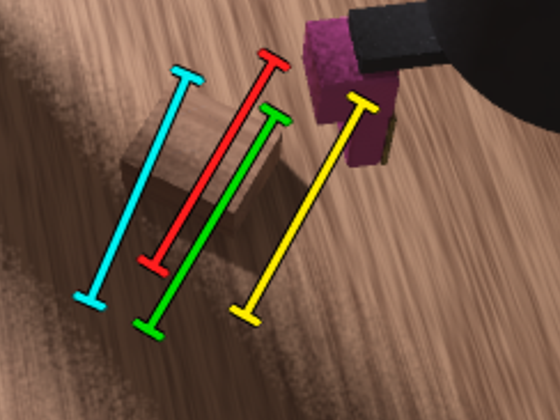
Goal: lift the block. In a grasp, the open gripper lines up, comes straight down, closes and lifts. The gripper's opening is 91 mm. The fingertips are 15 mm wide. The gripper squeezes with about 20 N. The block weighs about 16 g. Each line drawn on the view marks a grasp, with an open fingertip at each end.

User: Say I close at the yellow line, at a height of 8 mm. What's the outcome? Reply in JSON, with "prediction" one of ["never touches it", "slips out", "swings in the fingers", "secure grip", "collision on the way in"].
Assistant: {"prediction": "never touches it"}
